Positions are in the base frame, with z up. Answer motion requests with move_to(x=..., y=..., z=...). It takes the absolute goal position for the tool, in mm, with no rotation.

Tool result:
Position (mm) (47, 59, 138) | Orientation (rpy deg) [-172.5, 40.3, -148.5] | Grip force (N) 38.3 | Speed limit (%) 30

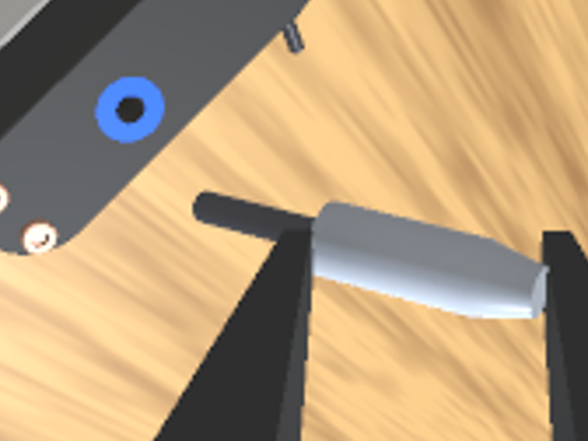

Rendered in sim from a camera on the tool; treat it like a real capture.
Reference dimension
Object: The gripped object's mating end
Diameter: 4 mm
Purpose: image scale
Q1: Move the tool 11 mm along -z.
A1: move_to(x=47, y=59, z=127)
